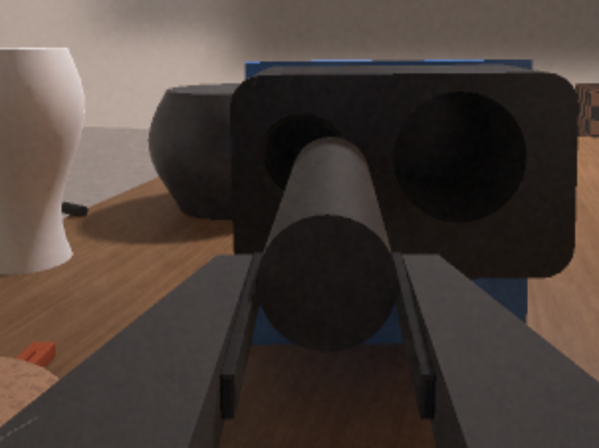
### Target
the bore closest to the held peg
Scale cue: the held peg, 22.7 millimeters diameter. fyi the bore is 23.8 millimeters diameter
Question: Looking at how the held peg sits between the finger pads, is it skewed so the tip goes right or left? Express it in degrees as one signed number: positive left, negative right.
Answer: -1
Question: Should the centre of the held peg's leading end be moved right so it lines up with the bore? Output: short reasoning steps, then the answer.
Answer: Tip at [330, 174], bore at [302, 159]
Gap along the axis ≈ 3.0 mm
Pushed straight in, it lands at [330, 172]
Its miss has a component of 27.8 px right
Scale that way ≈ 3.29 px/mm
Offset = 27.8 / 3.29 = 8.4 mm
Final answer: no
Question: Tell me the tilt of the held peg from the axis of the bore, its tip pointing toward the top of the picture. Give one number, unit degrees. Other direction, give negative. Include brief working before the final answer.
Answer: Tip at [330, 174]
50 mm back along its center line: [329, 221]
If it were straight, that would be at [331, 226]
The difference has a component of 5.0 px toward the top of the picture
At about 4.46 px/mm, that's 5.0 / 4.46 = 1.1 mm
Its tail end leans asin(1.1 / 50) = 1° that way, so its tip points toward the bottom of the picture
Final answer: -1
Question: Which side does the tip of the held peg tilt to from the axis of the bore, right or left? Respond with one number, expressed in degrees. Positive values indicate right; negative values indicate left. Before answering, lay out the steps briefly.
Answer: Tip at [330, 174]
50 mm back along its center line: [329, 221]
If it were straight, that would be at [331, 226]
The difference has a component of 2.7 px left
At about 4.57 px/mm, that's 2.7 / 4.57 = 0.6 mm
Its tail end leans asin(0.6 / 50) = 1° that way, so its tip points right
Final answer: +1
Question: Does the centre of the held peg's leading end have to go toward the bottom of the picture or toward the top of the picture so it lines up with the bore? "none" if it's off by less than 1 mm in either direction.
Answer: up
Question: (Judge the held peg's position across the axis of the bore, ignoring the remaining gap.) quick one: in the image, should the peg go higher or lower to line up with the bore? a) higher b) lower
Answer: a
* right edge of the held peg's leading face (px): [368, 174]
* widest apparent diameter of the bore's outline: 78 px
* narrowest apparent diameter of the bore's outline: 77 px
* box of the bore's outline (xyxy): [264, 120, 341, 197]
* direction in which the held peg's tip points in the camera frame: [0.01, -0.07, 1.00]
